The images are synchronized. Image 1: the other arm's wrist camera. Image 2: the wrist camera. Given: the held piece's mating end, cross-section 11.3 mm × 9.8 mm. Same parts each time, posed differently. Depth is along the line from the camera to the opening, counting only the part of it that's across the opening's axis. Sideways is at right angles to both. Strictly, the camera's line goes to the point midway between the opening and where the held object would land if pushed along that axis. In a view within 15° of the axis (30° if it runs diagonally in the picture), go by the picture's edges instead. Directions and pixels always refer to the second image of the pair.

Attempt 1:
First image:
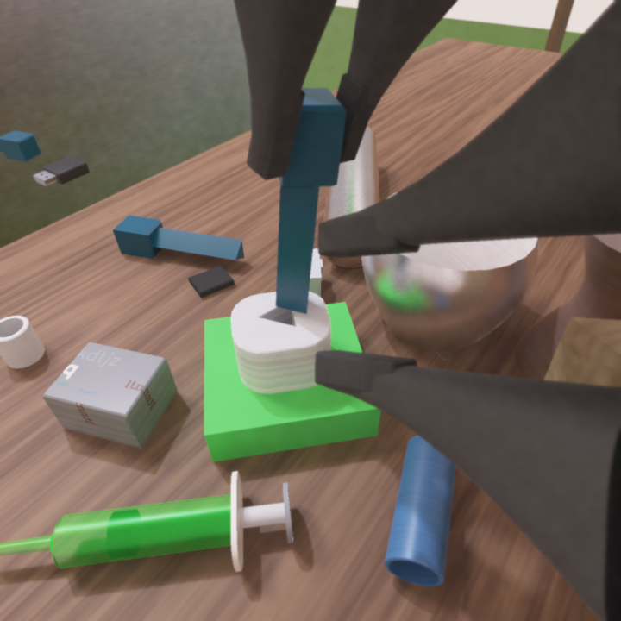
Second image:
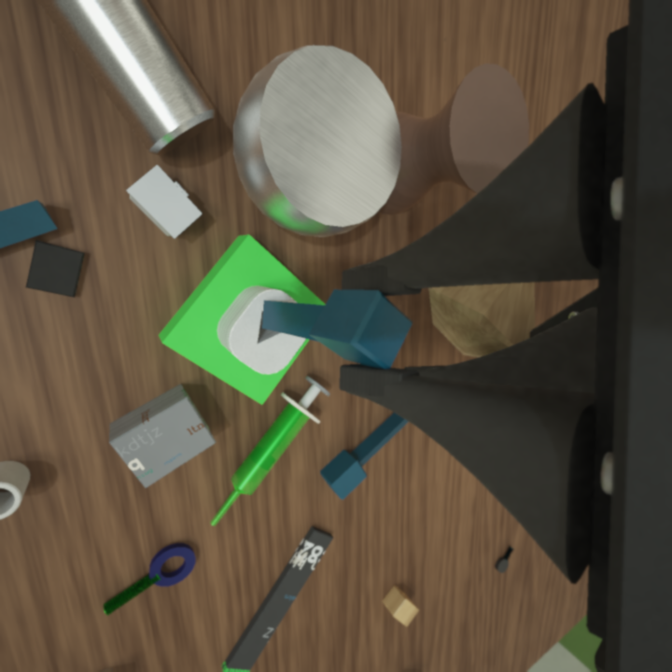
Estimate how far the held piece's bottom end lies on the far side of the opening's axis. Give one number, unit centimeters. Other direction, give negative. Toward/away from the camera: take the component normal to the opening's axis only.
-0.23
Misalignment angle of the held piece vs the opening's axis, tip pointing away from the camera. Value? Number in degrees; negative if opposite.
-1.8
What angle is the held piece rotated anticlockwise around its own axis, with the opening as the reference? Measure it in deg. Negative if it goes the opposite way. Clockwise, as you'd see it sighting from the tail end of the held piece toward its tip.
4.4

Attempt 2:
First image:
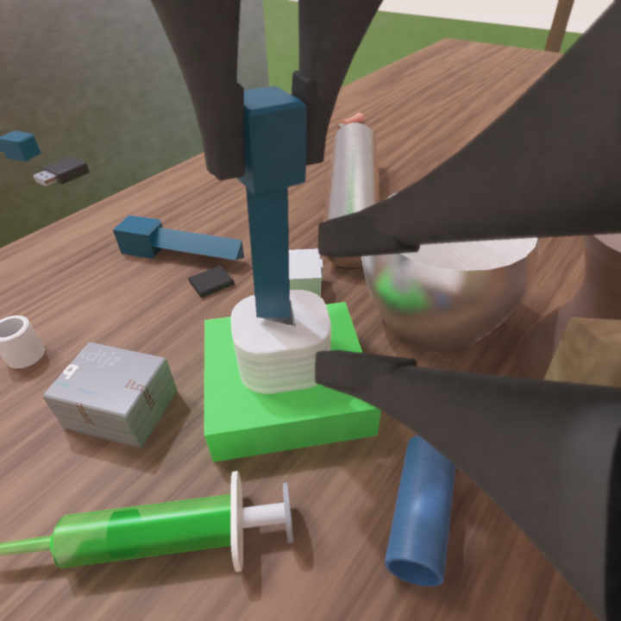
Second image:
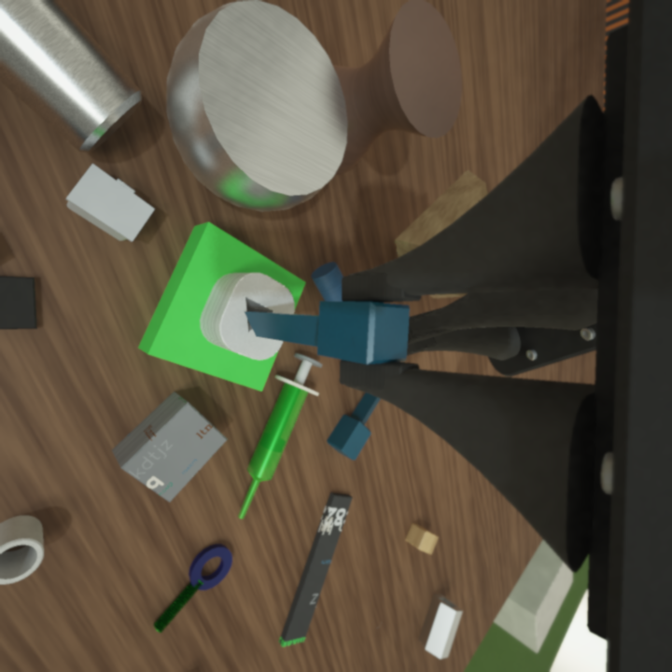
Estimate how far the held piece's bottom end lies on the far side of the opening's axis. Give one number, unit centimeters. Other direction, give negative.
-0.04
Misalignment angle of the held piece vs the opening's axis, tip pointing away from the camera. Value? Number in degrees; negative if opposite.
-0.5
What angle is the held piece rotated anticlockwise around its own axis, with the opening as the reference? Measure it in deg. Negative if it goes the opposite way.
21.6

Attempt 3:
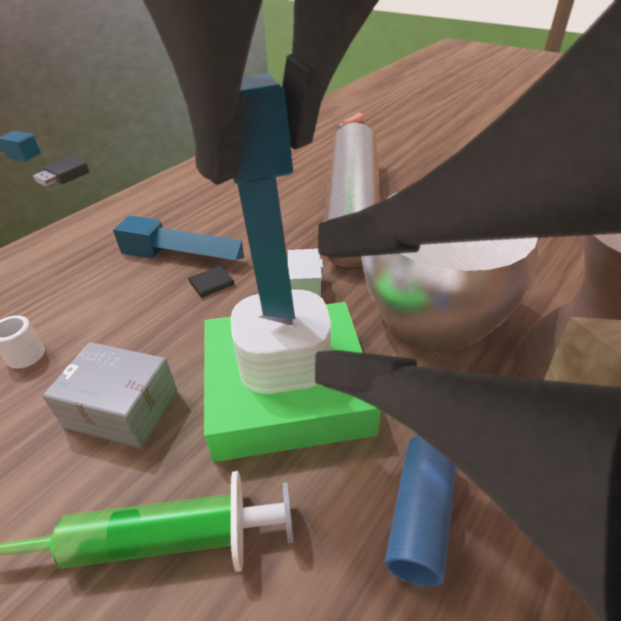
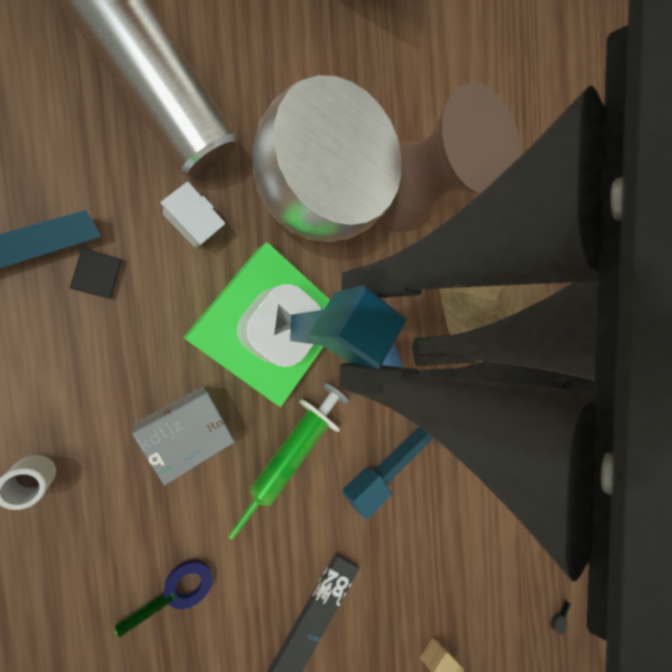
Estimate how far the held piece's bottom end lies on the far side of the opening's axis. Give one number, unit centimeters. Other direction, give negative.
0.37
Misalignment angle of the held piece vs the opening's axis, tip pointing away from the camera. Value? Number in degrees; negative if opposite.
5.1
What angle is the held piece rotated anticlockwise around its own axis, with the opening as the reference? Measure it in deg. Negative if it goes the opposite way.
5.3

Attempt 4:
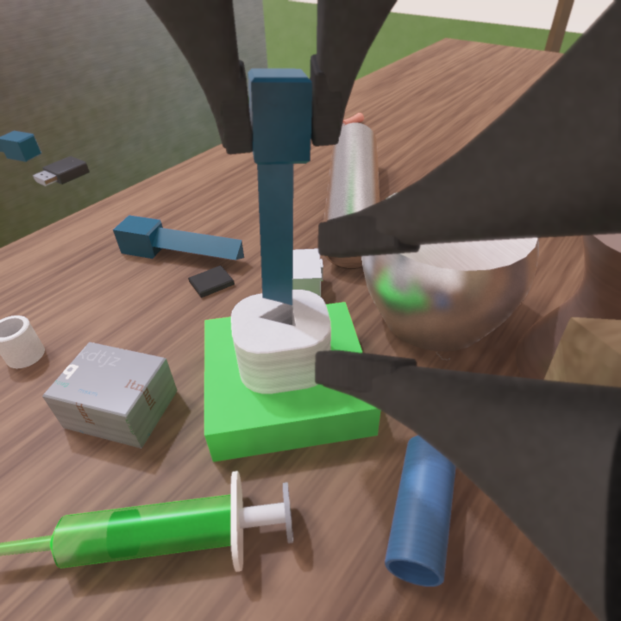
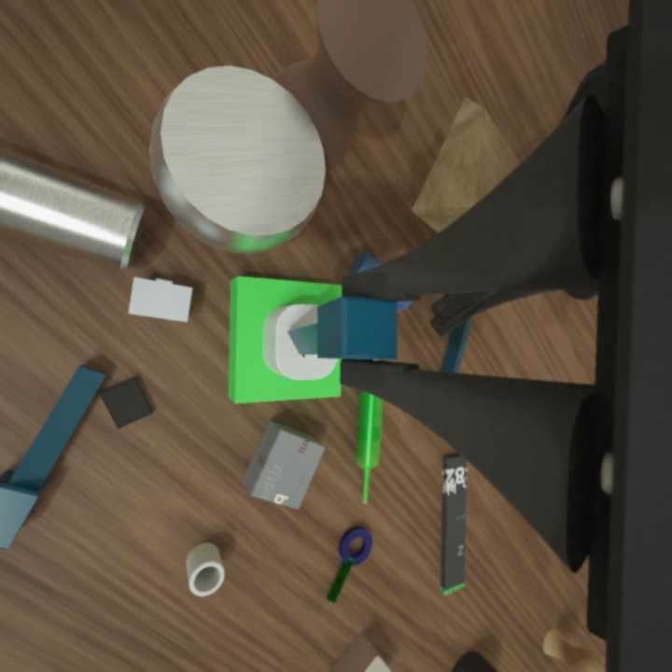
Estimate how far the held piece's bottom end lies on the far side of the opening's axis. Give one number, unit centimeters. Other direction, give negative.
-0.39
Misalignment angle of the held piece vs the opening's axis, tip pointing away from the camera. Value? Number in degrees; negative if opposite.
6.6
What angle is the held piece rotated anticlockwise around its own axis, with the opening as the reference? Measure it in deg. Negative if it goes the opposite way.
-0.6

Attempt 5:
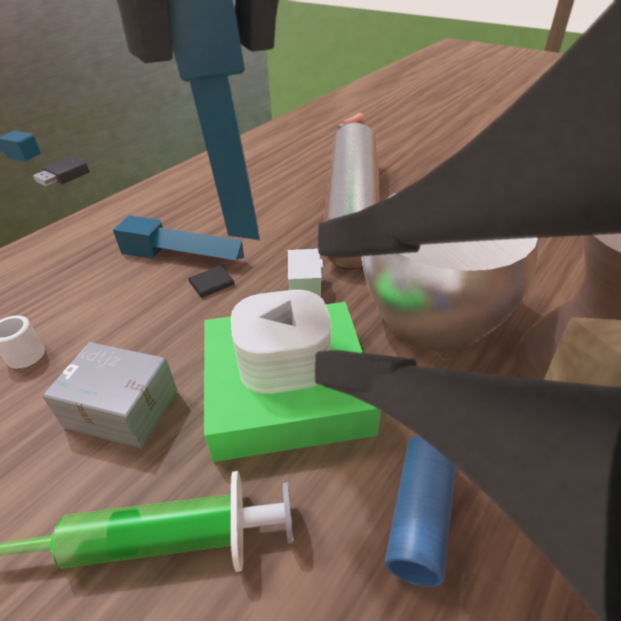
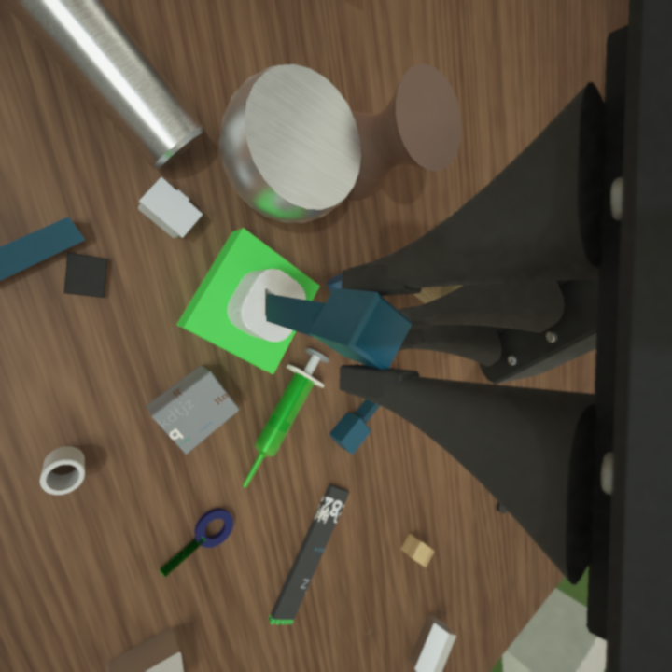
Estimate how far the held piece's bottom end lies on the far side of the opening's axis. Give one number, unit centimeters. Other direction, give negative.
-1.23
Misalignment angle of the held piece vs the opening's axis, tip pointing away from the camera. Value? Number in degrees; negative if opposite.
1.7
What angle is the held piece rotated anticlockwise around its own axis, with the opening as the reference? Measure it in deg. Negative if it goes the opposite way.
-0.4
